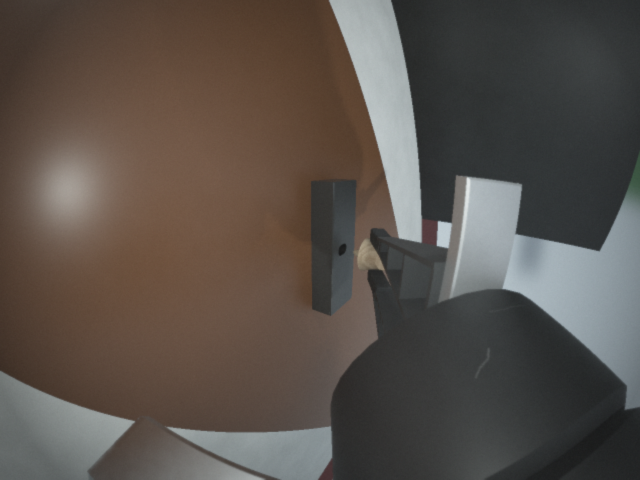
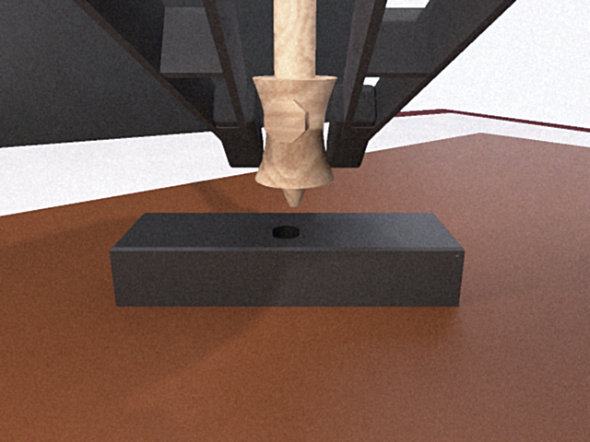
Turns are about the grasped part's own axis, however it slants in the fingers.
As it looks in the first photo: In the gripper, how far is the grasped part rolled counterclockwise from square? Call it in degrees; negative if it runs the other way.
-12
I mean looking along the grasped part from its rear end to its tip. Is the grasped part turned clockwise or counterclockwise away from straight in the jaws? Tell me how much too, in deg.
12° clockwise
